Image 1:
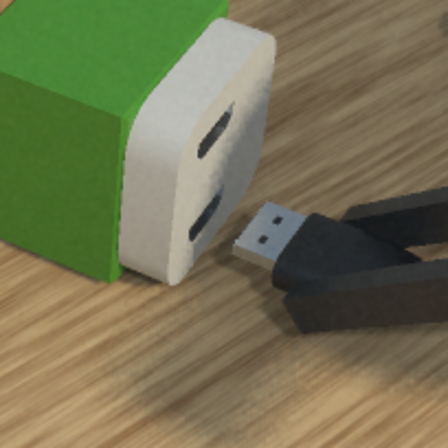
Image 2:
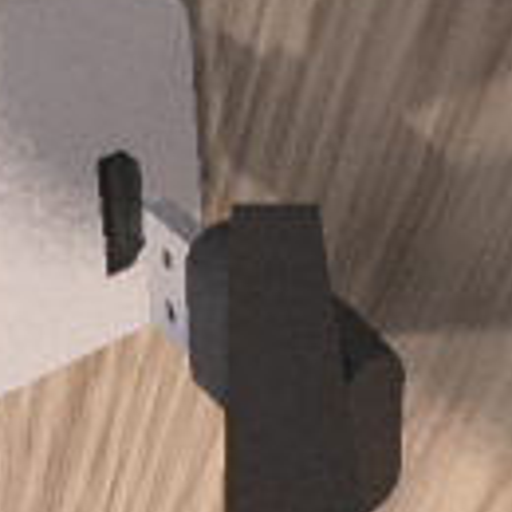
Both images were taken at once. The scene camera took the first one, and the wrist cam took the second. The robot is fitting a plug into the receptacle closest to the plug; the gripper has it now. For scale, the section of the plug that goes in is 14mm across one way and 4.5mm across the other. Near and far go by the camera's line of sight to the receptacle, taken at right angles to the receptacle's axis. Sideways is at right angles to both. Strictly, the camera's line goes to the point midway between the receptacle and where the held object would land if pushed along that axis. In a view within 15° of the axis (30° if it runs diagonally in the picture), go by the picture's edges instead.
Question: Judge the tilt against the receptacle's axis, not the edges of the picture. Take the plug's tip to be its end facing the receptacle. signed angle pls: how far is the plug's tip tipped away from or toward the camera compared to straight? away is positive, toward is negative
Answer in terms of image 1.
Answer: +2°

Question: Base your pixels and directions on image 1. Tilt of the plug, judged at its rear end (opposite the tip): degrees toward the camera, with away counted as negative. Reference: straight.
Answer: 2°

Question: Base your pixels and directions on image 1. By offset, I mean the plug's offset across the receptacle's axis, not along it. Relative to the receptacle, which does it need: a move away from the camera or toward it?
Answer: away

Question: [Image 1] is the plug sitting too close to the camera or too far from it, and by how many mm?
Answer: too close to the camera, 0.9 mm

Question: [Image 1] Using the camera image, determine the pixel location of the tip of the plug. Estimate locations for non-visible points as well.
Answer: (248, 230)

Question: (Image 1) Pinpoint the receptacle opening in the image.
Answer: (205, 216)

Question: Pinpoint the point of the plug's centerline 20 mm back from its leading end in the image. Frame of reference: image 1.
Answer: (347, 269)

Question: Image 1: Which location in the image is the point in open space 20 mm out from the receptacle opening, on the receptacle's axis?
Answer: (302, 254)

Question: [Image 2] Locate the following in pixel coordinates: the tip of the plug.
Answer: (164, 256)

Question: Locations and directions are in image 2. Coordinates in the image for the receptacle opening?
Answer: (122, 211)

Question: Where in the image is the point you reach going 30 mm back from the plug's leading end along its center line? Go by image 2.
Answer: (362, 430)

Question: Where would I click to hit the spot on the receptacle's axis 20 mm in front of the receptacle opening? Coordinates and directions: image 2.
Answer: (239, 302)

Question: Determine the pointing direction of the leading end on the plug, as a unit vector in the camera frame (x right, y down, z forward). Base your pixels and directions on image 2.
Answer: [-0.57, -0.37, 0.74]

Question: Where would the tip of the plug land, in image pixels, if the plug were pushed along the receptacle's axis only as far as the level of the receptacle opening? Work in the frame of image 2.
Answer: (114, 217)

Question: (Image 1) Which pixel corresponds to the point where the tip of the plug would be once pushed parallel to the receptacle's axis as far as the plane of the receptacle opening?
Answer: (205, 213)

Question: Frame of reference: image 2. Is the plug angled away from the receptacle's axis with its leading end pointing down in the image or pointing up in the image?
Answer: up

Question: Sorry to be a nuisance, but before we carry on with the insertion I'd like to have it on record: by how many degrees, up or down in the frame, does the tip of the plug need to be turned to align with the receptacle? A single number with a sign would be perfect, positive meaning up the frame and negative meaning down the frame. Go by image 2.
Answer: -2°
